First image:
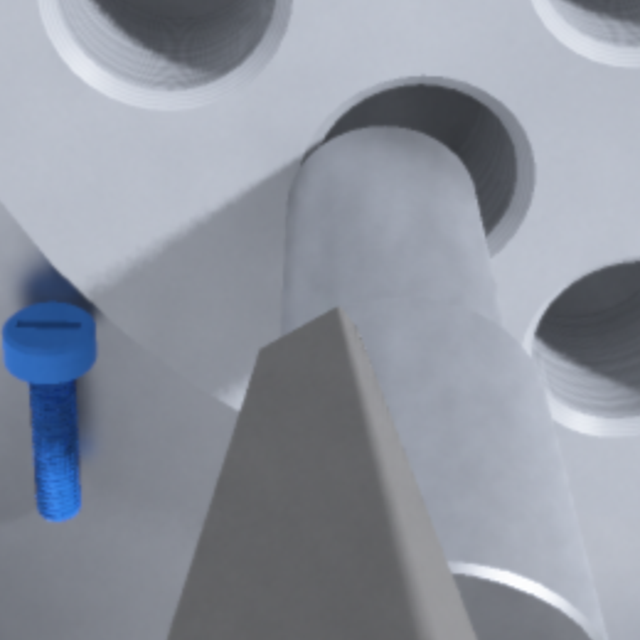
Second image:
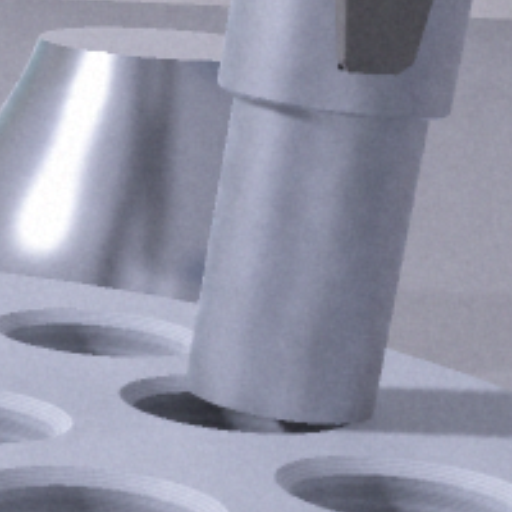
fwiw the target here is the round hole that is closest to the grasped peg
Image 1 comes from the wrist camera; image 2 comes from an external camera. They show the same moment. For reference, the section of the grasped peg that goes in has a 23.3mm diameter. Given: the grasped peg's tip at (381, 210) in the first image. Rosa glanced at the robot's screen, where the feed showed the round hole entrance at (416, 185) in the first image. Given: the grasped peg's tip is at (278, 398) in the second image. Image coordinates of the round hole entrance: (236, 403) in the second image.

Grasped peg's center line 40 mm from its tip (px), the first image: (399, 426)
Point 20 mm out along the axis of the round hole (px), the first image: (438, 271)
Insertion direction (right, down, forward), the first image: [0.00, -0.47, 0.88]
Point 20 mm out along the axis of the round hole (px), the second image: (253, 249)
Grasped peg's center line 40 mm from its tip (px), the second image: (334, 86)
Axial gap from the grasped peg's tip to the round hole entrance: 0.9 mm
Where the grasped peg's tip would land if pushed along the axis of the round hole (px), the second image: (277, 405)
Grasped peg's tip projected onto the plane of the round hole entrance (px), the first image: (380, 207)

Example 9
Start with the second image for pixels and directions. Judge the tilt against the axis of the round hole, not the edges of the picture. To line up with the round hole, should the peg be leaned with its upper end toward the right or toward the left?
Its upper end should be leaned toward the left.

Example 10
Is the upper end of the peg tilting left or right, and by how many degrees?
Right, 3 degrees
